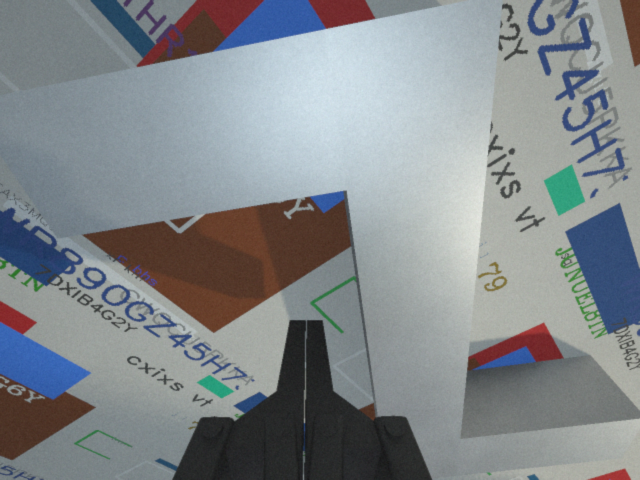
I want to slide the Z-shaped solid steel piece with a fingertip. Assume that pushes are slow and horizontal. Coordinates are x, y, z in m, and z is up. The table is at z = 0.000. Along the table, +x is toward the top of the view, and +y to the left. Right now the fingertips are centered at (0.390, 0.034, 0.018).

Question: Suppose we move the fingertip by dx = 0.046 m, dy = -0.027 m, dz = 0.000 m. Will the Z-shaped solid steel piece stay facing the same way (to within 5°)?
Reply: No.

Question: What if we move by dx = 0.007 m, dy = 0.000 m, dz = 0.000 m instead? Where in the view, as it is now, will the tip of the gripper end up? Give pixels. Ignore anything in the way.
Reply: (305, 323)
